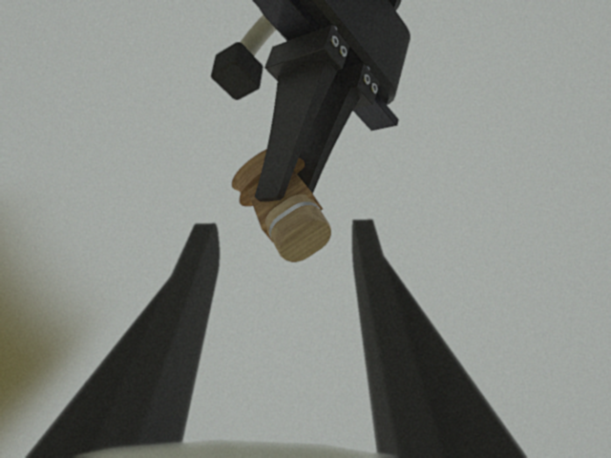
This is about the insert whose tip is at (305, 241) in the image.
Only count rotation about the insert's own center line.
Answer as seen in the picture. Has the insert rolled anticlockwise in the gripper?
No
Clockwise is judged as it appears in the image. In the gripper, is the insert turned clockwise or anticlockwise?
Clockwise
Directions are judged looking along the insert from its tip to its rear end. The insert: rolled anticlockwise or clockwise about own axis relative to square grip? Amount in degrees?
Clockwise, 11.4 degrees
